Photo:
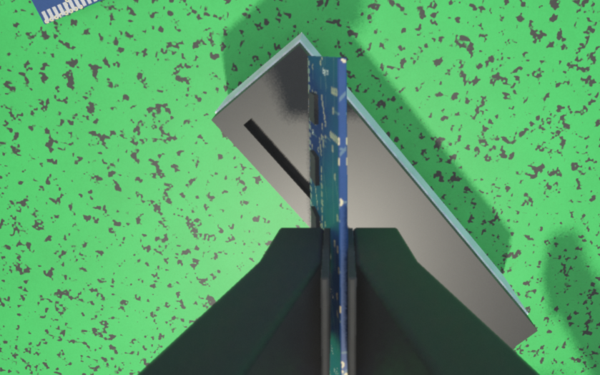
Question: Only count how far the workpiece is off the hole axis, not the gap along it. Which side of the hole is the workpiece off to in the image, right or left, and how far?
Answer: Left, 9.0 mm
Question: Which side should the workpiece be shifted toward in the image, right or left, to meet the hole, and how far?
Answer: Right, 9.0 mm
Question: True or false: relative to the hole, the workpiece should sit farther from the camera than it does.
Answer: True
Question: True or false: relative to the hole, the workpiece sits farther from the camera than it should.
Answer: False
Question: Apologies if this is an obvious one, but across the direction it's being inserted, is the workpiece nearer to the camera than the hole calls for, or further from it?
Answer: nearer
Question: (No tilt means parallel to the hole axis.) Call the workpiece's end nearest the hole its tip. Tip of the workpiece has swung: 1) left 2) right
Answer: 1
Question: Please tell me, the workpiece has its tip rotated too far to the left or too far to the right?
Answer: Too far to the left.
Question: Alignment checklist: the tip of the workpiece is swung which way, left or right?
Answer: left
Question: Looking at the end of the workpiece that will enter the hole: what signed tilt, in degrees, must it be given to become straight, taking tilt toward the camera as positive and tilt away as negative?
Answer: 6°
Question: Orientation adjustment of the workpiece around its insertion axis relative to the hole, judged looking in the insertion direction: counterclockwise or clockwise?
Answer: counterclockwise
